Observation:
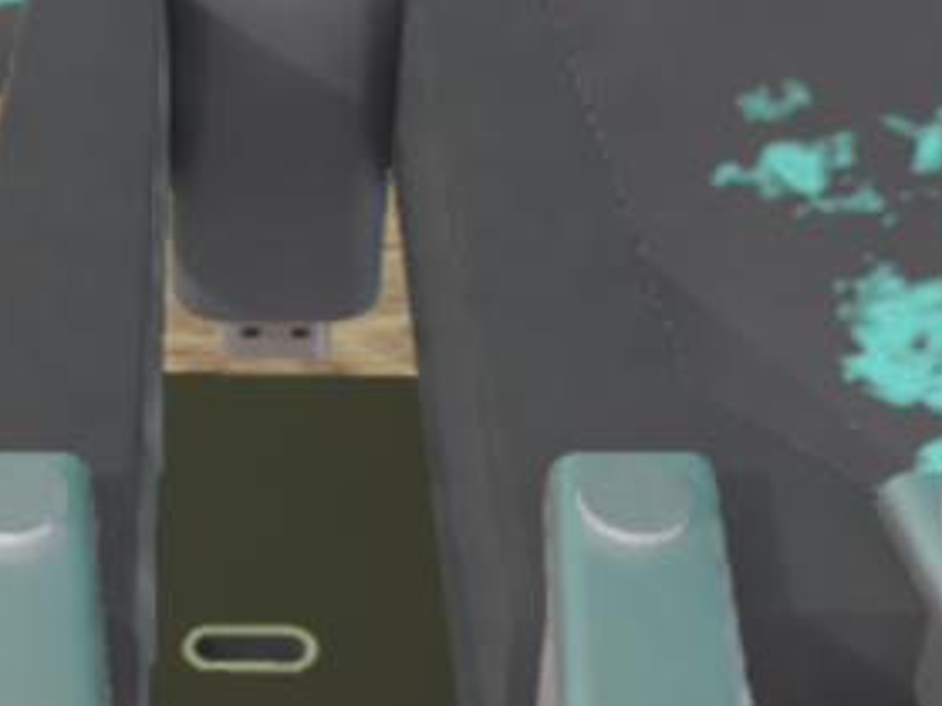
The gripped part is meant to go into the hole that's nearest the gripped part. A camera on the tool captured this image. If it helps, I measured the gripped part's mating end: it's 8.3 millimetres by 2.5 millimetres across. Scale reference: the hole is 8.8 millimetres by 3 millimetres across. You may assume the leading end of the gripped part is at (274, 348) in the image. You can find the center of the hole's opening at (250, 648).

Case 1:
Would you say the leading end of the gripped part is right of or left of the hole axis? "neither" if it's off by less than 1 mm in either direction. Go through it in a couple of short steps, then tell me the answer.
Leading end at (274, 348), hole at (250, 648)
Gap along the axis ≈ 23.2 mm
Pushed straight in, it lands at (272, 582)
Its miss has a component of 22.2 px right
Scale that way ≈ 12.76 px/mm
Offset = 22.2 / 12.76 = 1.7 mm
Answer: right
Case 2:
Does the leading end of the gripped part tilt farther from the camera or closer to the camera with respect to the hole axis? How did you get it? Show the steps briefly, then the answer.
If it were straight, the gripped part would be seen about 53° from end-on
It's seen about 40° from end-on
Its back end leans 53 - 40 = 13° closer to the camera, so its leading end points farther from the camera
Answer: farther
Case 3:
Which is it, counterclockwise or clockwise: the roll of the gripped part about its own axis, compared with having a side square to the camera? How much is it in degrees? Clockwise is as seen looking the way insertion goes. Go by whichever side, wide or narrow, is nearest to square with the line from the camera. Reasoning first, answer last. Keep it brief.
Across its leading end, its midline runs from (219, 348) to (328, 348)
Square to the camera, that would run from (219, 346) to (328, 350)
So it's rolled about 3° counterclockwise
Answer: counterclockwise, 3°
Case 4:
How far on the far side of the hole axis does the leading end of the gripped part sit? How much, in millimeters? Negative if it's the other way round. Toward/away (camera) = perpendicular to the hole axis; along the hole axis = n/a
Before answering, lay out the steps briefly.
Leading end at (274, 348), hole at (250, 648)
Gap along the axis ≈ 23.2 mm
Pushed straight in, it lands at (272, 582)
Its miss has a component of 66.3 px farther from the camera
Scale that way ≈ 9.28 px/mm
Offset = 66.3 / 9.28 = 7.1 mm
Answer: 7.1
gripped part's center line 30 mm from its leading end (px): (283, 51)
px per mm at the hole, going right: 13.0
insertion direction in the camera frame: [0.01, 0.88, 0.47]
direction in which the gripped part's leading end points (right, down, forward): [0.00, 0.76, 0.66]
